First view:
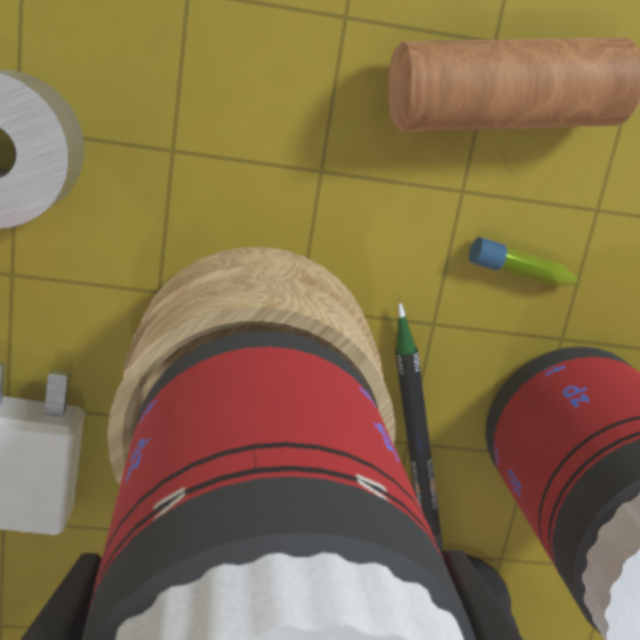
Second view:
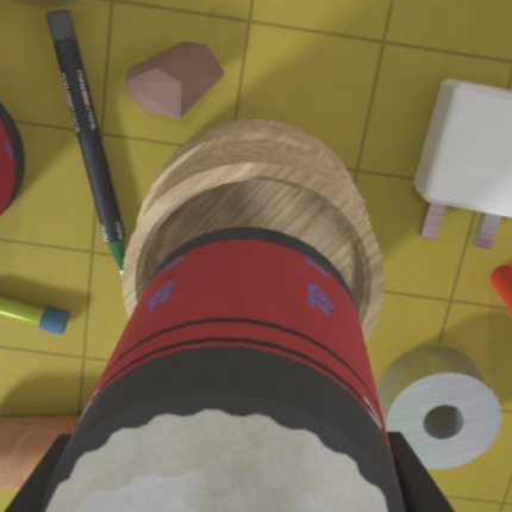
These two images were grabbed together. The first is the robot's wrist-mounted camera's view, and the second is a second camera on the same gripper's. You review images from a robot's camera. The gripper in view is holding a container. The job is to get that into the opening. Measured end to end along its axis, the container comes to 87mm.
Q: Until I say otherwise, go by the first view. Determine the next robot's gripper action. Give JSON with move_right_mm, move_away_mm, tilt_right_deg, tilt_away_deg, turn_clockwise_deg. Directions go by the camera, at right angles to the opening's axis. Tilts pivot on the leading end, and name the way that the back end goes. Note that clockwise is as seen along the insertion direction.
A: {"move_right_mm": -1.4, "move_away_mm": 6.9, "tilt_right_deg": -3, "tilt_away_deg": -1, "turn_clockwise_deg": 0}
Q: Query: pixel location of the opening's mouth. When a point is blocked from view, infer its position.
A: (253, 441)
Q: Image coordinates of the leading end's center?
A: (258, 440)
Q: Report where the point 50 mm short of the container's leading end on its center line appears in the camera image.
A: (271, 589)
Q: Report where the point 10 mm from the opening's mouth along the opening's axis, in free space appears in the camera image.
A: (253, 462)
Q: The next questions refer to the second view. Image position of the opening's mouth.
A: (253, 288)
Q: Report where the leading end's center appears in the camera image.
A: (247, 326)
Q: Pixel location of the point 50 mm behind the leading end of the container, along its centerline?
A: (233, 453)
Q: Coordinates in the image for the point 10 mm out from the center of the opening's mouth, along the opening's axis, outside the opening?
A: (253, 305)
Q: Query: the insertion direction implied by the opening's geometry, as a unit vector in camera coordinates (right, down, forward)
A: [0.00, -0.27, 0.96]
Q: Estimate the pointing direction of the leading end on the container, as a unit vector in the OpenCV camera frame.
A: [0.05, -0.25, 0.97]
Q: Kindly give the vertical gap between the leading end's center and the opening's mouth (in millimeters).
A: 10.2 mm
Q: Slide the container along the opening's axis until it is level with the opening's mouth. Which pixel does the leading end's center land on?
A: (248, 308)
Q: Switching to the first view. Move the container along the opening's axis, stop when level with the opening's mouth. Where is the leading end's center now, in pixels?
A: (258, 419)
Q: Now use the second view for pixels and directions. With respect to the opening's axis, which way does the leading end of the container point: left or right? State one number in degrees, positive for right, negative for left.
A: 3
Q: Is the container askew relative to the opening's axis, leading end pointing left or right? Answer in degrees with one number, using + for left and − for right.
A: -3
